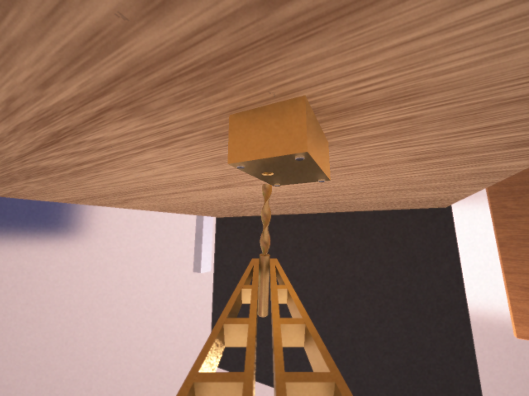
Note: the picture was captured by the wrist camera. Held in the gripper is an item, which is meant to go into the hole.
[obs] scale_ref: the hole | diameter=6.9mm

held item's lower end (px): [267, 184]
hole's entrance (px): [267, 173]
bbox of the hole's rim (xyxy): [262, 172, 272, 175]
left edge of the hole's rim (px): [262, 173]
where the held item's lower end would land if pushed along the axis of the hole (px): [267, 170]
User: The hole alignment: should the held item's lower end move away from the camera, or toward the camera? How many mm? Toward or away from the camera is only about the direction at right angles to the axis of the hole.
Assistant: Hard to tell from this view: somewhere between 2 mm away and 13 mm away. A closer look or another angle would help.
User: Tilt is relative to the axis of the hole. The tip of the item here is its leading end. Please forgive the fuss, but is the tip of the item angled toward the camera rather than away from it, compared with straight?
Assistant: Yes
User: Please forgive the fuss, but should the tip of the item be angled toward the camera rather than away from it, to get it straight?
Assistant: No
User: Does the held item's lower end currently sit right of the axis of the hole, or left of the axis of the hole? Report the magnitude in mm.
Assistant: 0 mm
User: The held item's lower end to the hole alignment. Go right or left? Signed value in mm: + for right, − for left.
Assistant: 0
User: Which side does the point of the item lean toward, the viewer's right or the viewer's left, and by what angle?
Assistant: The viewer's right, 2°
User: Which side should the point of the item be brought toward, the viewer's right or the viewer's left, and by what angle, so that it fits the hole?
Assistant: The viewer's left, 2°
